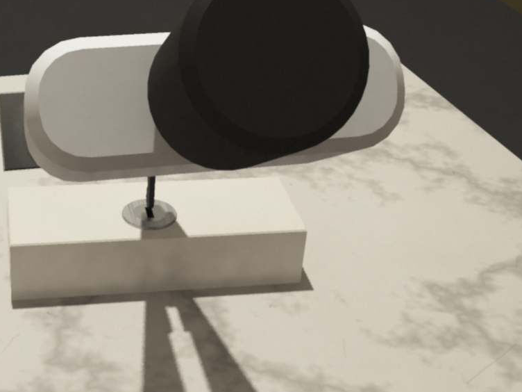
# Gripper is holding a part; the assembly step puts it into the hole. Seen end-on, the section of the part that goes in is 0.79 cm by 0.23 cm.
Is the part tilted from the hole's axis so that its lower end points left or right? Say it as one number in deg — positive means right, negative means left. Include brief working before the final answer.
Lower end at [149, 206]
10 mm back along its center line: [150, 186]
If it were straight, that would be at [150, 186]
The difference has a component of 0.0 px left
At about 2.44 px/mm, that's 0.0 / 2.44 = 0.0 mm
Its rear end leans asin(0.0 / 10) = 0° that way
Answer: 0
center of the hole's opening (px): [149, 212]
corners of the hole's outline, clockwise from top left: [144, 207], [151, 207], [154, 217], [147, 218]
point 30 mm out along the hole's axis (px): [152, 149]
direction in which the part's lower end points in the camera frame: [-0.07, 0.87, 0.49]
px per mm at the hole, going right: 2.4
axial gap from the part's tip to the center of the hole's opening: 2.7 mm
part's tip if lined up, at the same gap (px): [149, 207]
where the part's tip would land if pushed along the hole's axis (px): [149, 212]
